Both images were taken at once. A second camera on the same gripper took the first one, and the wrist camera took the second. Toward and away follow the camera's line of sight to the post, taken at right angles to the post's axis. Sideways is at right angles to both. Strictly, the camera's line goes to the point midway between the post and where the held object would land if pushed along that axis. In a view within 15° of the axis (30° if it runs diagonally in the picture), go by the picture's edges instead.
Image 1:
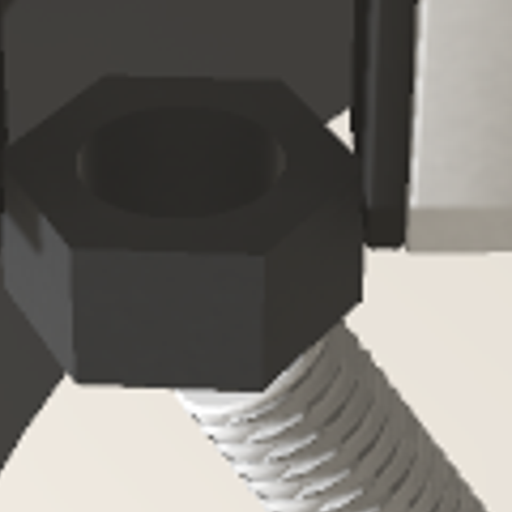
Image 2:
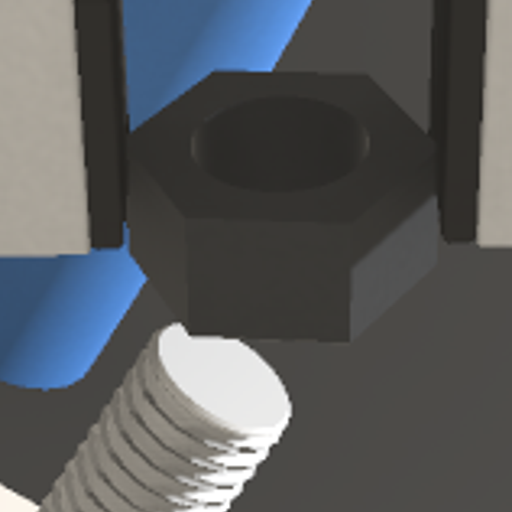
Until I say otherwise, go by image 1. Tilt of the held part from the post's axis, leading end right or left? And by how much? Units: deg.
Left, 29.5°
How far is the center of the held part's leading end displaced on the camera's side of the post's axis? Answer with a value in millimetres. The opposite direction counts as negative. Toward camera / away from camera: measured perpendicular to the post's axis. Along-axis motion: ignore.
3
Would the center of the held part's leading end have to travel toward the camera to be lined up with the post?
No
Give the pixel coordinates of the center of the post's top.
(247, 343)
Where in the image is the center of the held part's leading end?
(181, 298)
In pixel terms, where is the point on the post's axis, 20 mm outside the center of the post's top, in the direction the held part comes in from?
(44, 83)
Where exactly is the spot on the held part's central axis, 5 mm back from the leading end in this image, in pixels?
(180, 218)
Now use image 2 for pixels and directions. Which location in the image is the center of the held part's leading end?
(280, 262)
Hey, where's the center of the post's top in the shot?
(223, 375)
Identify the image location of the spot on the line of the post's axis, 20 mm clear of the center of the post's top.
(399, 122)
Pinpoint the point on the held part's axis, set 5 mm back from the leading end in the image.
(280, 193)
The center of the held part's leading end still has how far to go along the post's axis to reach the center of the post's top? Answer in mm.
7 mm
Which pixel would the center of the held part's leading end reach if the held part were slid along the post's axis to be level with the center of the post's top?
(225, 343)
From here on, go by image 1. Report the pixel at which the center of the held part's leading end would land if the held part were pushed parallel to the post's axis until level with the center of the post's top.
(248, 383)
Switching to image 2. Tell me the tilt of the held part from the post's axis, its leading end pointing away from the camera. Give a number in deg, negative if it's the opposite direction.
13.6
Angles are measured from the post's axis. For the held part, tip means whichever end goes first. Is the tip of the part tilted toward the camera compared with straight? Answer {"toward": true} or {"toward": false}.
{"toward": false}
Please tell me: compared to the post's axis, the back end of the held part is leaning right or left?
Left
